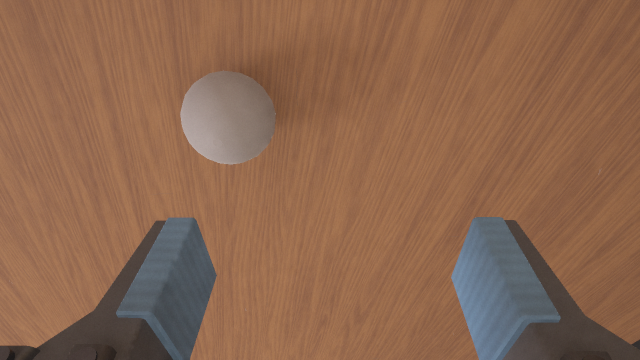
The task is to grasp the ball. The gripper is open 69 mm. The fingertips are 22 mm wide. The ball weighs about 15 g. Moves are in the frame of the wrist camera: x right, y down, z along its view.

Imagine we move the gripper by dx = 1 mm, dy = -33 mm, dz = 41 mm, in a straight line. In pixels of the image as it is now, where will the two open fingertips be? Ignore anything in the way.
(246, 146) and (418, 144)

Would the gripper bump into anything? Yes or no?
Yes
